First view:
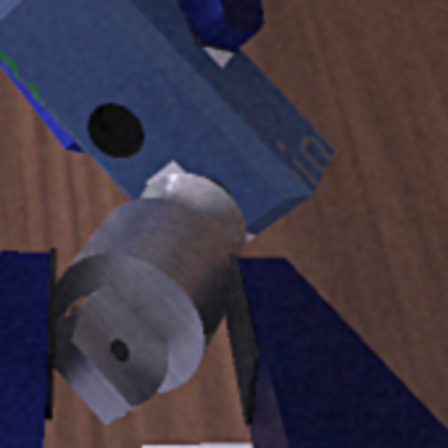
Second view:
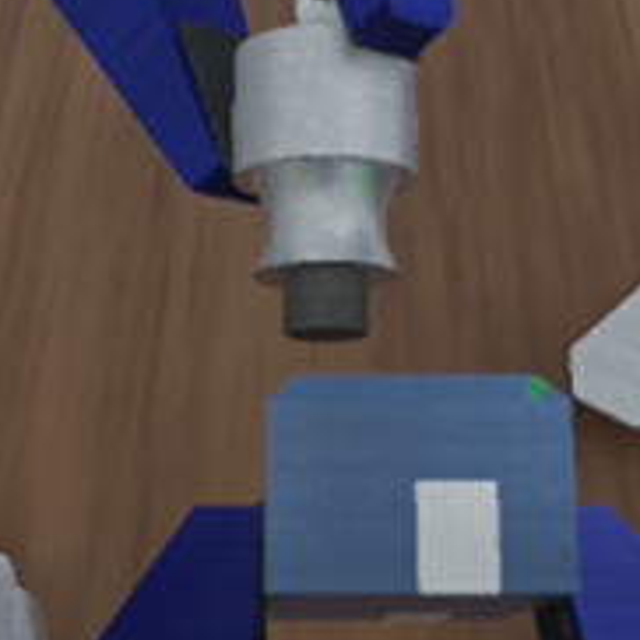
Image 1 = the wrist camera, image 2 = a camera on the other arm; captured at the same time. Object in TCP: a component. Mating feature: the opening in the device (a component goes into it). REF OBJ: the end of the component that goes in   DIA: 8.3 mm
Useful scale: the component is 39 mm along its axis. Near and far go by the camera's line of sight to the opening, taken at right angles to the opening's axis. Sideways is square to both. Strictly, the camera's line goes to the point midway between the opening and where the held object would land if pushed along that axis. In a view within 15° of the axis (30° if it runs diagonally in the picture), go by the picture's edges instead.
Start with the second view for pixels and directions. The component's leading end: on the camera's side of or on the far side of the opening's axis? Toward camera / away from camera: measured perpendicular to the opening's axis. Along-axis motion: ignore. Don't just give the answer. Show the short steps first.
The second view: tip at [326, 335], opening at [436, 417]
The first view: tip at [204, 203], opening at [115, 131]
Let g be the gap along the axis, d the offset away from the second view's camera, and s the offset to the right in the second view
s ≈ -9.8 mm
In the second view it looks 7.9 mm out along the axis: 0.99 g - 0.15 d = 7.9
In the first view it looks 14.6 mm across the axis (right is positive): 0.98 d - 0.2 s = 14.6
Solving: g = 9.9 mm, d = 12.9 mm
Answer: far side
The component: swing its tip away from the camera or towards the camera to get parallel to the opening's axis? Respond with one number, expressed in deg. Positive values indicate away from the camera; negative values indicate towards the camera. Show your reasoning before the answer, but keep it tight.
Tip at [326, 335]
30 mm back along its center line: [324, 39]
If it were straight, that would be at [324, 39]
The difference has a component of 0.0 px towards the camera
At about 3.49 px/mm, that's 0.0 / 3.49 = 0.0 mm
Its tail end leans asin(0.0 / 30) = 0° that way
Answer: 0
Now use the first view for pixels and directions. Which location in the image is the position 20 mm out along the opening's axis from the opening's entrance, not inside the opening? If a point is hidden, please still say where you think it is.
[58, 199]
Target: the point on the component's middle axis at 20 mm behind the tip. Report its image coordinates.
[151, 285]
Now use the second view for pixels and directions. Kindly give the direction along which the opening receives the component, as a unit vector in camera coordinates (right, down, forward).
[0.00, 0.96, -0.30]
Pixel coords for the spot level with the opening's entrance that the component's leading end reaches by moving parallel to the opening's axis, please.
[327, 439]
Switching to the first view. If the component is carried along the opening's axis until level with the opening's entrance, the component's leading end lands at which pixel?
[227, 168]
